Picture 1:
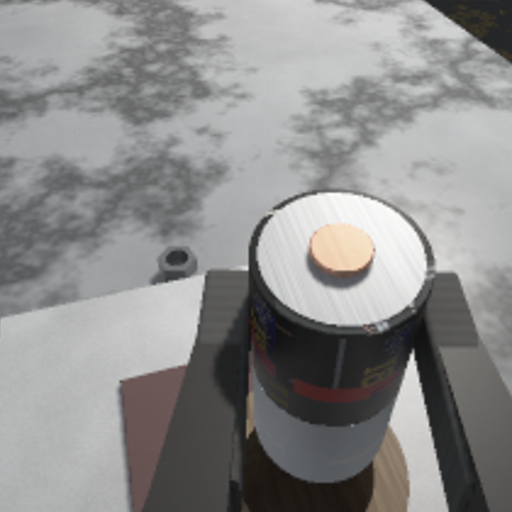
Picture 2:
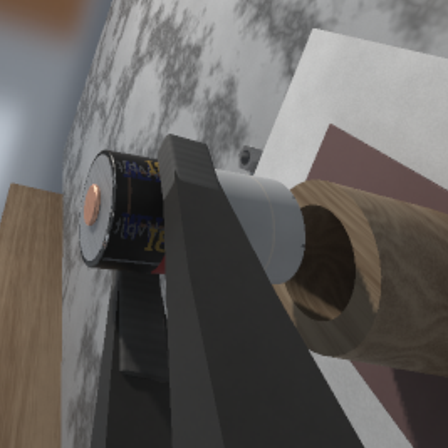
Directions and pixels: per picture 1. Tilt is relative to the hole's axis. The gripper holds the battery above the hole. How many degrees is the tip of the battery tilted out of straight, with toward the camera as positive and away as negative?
-6°

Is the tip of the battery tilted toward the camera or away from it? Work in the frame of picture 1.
away

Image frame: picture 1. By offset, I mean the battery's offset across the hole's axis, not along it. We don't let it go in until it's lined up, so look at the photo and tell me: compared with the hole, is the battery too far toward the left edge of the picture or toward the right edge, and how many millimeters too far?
Toward the right edge, 1.8 mm

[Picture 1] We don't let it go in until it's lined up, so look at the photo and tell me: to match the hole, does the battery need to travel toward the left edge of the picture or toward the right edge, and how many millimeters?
Toward the left edge, 1.8 mm

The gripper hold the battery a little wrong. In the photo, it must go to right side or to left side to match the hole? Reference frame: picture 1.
Left side

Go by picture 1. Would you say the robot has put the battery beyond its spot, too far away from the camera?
Yes

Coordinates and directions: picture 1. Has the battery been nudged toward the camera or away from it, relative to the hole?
Away from it

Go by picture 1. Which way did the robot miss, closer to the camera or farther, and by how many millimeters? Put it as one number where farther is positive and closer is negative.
+4.9 mm
